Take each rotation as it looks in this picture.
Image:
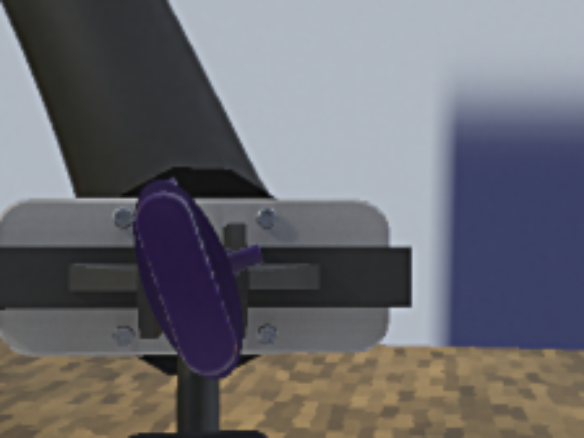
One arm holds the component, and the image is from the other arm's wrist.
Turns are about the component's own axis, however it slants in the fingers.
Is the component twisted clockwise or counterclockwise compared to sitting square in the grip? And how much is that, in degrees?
19° counterclockwise

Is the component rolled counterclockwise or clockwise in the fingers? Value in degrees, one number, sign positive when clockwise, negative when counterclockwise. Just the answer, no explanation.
-19
